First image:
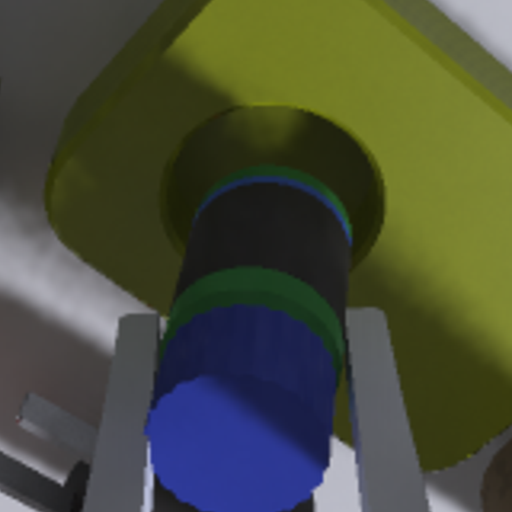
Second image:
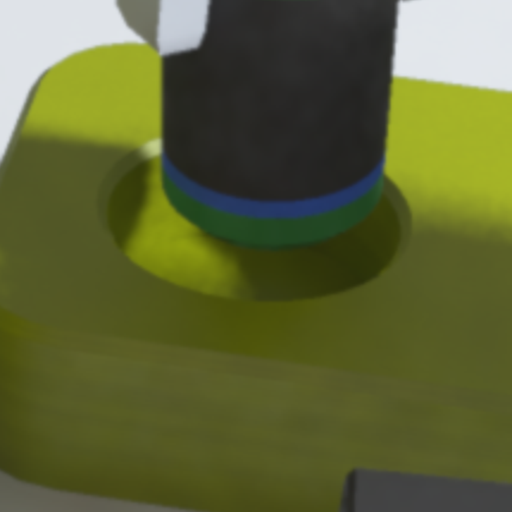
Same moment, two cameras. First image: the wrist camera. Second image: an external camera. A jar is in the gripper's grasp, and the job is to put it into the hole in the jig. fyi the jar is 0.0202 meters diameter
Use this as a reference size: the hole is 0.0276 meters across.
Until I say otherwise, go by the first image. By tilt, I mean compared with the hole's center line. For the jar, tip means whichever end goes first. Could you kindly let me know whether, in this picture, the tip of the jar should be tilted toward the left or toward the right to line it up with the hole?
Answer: The tip should be tilted toward the left.
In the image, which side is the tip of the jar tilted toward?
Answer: Right
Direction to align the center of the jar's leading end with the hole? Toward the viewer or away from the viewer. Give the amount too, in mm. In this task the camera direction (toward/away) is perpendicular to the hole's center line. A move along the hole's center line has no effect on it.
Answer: 2.0 mm toward
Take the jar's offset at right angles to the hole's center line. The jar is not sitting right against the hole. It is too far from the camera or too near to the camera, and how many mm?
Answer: Too far from the camera, by 2.0 mm.
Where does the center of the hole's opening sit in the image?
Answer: x=272, y=204
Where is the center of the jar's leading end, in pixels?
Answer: x=273, y=226
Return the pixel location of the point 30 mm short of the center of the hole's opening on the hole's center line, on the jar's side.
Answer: x=267, y=341
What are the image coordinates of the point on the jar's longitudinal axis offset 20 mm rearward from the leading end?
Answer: x=258, y=315
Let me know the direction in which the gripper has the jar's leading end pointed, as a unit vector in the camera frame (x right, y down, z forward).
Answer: [0.10, -0.51, 0.85]
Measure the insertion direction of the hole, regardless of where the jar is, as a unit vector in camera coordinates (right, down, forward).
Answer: [0.03, -0.52, 0.86]
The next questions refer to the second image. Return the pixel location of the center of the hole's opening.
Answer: x=254, y=209
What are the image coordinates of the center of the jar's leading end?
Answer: x=271, y=199
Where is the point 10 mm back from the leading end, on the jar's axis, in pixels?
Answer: x=275, y=100
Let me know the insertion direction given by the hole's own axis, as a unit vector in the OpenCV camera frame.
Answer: [-0.05, 0.69, 0.73]
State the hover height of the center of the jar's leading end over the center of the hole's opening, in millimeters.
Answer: 2.2
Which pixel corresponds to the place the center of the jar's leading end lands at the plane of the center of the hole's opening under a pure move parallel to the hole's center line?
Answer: x=268, y=220
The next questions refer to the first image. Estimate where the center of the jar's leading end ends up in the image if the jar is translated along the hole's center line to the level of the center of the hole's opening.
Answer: x=273, y=217
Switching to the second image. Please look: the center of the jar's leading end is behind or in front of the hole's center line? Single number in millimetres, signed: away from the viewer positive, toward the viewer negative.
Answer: -1.5
